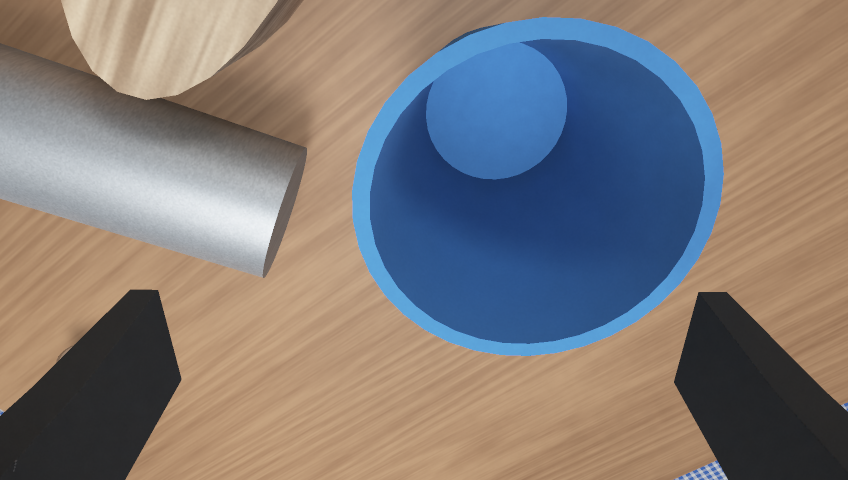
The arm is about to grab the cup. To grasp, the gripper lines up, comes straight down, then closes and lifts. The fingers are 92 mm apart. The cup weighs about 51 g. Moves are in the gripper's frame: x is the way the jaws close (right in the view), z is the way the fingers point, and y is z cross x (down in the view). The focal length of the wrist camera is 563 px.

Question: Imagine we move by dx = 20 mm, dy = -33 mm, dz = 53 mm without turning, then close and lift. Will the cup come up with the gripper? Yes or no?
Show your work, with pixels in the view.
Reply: Open fingertips: (318, 85) and (710, 86)
Their height above the table: 44 mm
Way in: clear.
The fingers overlap it by 32 mm from their tips.
Width at the pads: 68 mm
Once gripped, the pads press on it about 10° from head-on.
Weight: about 51 g
Center of mass: (509, 146), 19 mm horizontally from the middle of where it's gripped
The pads can hold that.
Answer: Yes

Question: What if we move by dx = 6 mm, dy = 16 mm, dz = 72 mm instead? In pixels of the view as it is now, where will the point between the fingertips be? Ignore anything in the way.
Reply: (445, 232)

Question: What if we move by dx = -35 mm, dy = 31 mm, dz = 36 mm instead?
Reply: (294, 346)

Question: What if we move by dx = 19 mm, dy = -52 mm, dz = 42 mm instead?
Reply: (523, 0)
